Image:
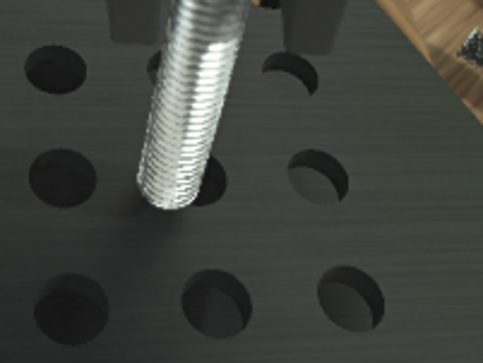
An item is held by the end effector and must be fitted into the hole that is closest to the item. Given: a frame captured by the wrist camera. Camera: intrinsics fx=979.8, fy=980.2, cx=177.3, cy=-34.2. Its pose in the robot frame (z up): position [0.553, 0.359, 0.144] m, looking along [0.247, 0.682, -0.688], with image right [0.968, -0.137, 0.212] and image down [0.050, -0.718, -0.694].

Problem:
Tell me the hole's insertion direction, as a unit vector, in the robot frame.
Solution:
[0.00, 0.00, -1.00]
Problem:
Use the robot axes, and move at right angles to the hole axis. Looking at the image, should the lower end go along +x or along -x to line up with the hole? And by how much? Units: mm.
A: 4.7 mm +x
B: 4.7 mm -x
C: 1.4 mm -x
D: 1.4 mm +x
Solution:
A
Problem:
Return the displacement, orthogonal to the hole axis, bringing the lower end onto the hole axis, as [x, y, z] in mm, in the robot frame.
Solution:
[4.7, 3.0, 0.0]
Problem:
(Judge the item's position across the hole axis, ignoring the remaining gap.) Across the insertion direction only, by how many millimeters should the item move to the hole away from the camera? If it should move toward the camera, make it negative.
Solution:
+4.7 mm
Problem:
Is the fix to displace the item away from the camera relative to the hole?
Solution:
Yes
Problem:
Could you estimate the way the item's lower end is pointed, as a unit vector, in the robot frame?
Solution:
[0.07, -0.02, -1.00]
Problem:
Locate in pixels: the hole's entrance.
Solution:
(194, 176)
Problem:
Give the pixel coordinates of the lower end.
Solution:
(168, 183)
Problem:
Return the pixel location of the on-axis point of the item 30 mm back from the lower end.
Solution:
(206, 21)
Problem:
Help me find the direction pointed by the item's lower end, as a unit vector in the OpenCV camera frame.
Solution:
[-0.14, 0.71, 0.69]
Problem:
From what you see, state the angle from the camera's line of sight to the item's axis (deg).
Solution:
34°
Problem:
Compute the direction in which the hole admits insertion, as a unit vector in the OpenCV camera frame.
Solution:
[-0.21, 0.69, 0.69]
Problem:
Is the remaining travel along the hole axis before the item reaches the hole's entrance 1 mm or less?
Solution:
no
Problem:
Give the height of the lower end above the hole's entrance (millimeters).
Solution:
3.3 mm
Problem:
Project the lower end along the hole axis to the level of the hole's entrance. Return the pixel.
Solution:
(163, 197)
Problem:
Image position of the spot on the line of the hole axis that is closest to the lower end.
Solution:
(200, 163)
